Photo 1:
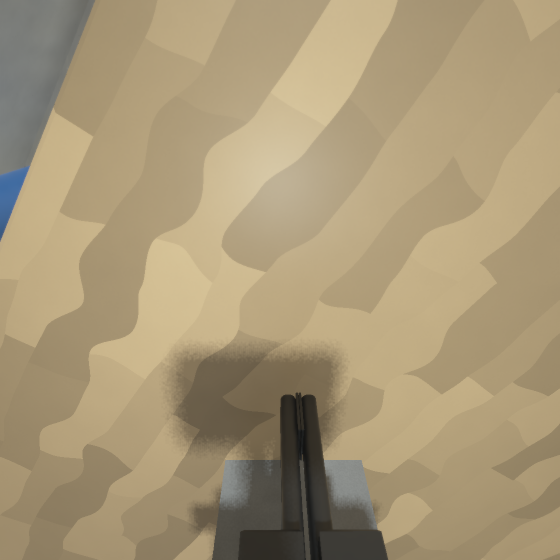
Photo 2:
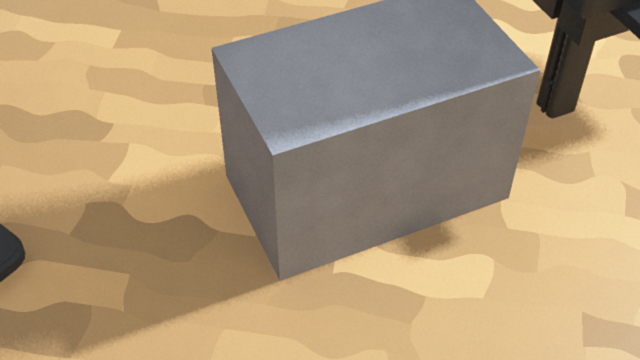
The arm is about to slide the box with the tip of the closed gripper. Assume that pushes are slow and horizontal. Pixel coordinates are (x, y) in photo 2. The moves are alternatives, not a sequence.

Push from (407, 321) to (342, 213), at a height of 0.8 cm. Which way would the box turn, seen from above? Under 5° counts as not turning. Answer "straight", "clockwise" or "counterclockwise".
clockwise

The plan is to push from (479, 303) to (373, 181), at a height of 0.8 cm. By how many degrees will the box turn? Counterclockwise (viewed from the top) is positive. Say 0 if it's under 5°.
0

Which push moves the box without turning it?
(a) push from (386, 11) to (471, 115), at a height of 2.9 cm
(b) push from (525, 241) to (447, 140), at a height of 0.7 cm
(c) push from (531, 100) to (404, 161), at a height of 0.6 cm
(c)

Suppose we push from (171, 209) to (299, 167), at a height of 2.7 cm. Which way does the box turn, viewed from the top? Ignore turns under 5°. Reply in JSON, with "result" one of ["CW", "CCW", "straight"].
{"result": "straight"}

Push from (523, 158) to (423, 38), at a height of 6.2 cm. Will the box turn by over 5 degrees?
Yes.
